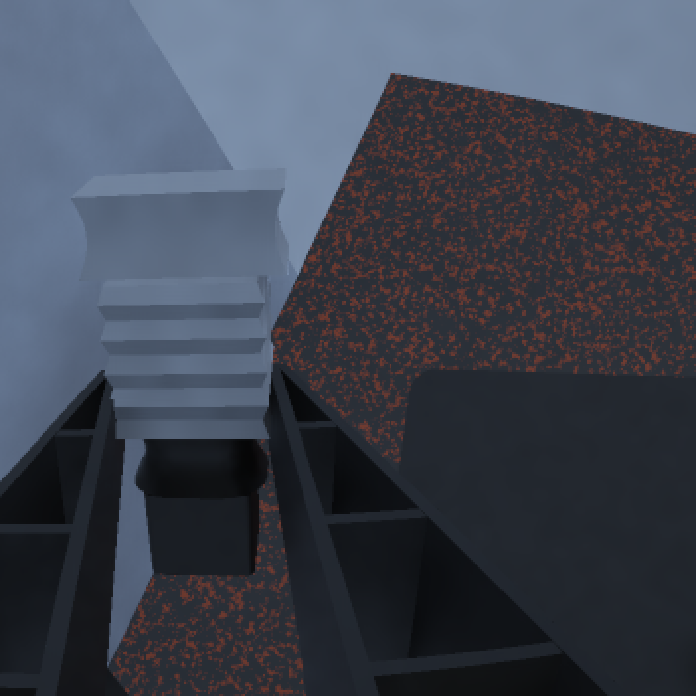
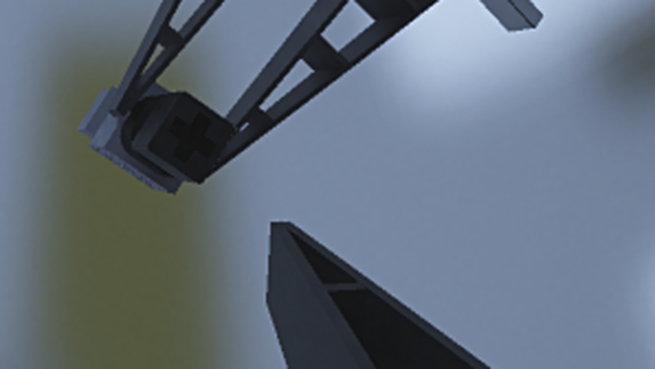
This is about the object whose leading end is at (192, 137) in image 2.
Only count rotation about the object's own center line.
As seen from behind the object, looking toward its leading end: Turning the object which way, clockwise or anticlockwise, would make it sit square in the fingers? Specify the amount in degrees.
Anticlockwise, 7°
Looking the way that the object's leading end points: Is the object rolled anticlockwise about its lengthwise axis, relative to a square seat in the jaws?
No
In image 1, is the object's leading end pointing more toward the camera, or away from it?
Away
